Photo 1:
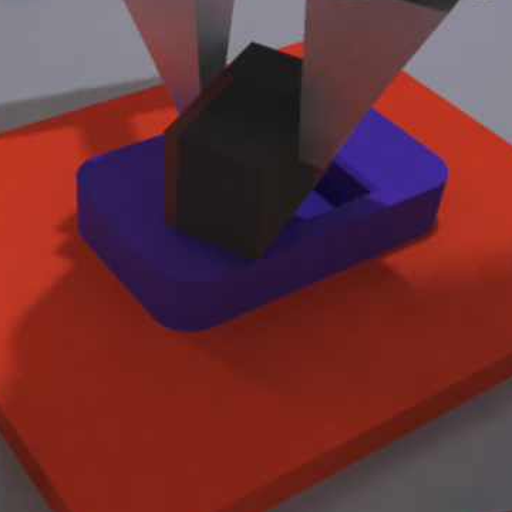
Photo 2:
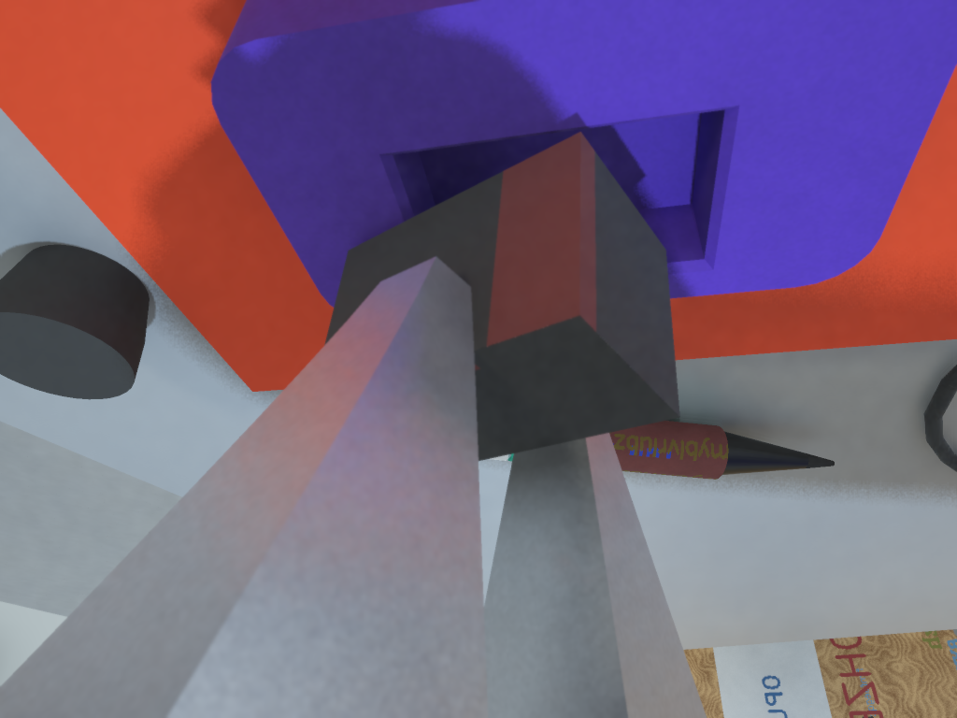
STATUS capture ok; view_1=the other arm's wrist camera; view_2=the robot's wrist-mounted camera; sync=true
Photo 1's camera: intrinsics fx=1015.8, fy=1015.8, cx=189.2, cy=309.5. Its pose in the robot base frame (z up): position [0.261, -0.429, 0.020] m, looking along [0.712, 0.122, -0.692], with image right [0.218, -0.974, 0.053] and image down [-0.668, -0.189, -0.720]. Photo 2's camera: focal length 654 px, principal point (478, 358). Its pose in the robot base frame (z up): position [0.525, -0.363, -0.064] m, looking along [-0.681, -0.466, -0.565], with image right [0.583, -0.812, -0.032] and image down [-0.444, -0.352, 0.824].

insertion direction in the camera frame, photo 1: [-0.05, 0.72, 0.69]

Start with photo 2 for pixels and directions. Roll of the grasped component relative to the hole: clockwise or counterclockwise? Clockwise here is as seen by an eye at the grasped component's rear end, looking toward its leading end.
counterclockwise
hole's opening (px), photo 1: (272, 185)
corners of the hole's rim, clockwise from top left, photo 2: (391, 161), (727, 116), (705, 265), (438, 291)
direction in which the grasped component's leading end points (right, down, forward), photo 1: [-0.02, 0.68, 0.74]
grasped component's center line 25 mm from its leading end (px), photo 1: (257, 112)

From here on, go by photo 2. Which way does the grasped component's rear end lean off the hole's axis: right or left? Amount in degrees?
left, 3 deg

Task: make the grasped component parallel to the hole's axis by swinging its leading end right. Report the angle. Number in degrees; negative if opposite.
-3
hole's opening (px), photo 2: (560, 217)
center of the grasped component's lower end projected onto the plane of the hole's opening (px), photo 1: (249, 202)

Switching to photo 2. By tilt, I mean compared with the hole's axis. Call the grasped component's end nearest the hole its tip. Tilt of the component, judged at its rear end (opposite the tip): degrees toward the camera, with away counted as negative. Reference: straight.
-2°

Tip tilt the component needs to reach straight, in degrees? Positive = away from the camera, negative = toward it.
+2°
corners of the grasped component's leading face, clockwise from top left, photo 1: (244, 132), (331, 164), (256, 262), (163, 223)
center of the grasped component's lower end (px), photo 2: (502, 249)

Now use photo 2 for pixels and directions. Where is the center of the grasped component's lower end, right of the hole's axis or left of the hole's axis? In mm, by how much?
left, 9.0 mm

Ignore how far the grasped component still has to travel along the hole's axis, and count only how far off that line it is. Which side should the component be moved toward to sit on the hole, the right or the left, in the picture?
right
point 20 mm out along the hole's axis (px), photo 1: (281, 120)
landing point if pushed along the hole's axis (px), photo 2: (502, 236)
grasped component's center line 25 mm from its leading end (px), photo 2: (489, 390)
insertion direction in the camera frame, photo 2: [0.03, -0.82, 0.57]

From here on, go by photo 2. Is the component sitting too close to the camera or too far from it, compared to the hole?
Too far

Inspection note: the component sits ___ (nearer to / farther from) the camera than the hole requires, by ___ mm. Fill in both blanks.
Farther from, 3.7 mm
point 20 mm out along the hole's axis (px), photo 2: (566, 321)
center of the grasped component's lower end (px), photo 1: (250, 193)

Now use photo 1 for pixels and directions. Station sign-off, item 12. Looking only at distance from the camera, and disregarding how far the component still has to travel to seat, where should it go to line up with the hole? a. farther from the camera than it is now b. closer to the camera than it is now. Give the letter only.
a

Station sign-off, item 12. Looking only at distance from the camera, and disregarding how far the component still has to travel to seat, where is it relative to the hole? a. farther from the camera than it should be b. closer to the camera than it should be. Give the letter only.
b

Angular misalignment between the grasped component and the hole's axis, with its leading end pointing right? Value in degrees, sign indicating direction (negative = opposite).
1
